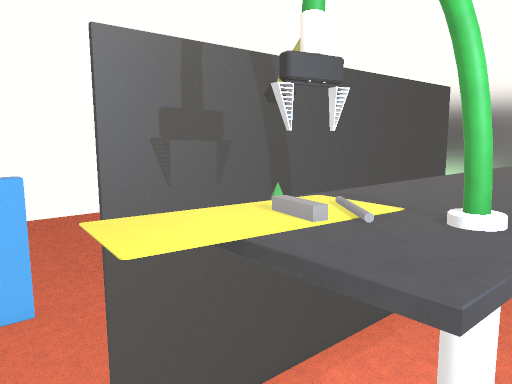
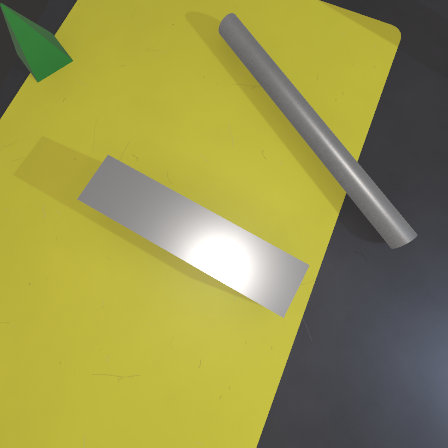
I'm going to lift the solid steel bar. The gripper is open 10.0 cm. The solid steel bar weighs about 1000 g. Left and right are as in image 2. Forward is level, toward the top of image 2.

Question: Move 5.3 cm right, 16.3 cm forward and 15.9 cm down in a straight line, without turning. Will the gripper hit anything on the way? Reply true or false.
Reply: true
